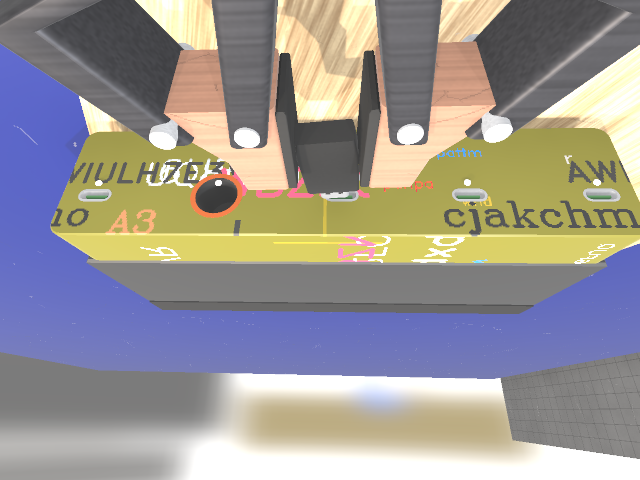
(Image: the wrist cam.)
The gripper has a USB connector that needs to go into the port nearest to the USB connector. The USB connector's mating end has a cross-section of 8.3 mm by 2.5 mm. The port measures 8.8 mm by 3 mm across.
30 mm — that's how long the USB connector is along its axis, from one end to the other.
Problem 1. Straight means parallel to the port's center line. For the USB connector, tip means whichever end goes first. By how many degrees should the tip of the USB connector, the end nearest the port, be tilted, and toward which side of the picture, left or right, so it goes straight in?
5° to the left

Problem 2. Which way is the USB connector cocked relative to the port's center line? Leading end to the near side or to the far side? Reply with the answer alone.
Far side

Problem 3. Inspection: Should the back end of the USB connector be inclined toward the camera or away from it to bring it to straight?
The back end should be inclined 9° away from the camera.

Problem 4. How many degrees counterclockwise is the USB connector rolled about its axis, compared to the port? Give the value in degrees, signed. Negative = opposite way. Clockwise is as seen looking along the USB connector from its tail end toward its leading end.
1

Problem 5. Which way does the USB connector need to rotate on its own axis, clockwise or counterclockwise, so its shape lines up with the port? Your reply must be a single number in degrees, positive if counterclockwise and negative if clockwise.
-1

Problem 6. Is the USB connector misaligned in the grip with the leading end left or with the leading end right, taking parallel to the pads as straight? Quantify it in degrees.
Right, 5°

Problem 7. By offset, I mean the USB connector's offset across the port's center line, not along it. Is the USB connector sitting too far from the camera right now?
No

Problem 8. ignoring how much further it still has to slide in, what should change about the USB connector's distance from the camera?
make it farther
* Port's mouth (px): x=341, y=195
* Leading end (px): x=335, y=194
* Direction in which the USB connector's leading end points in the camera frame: [0.12, 0.31, 0.94]
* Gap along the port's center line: 1.6 mm
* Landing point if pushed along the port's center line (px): x=335, y=197
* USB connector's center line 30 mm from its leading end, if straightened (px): x=336, y=115
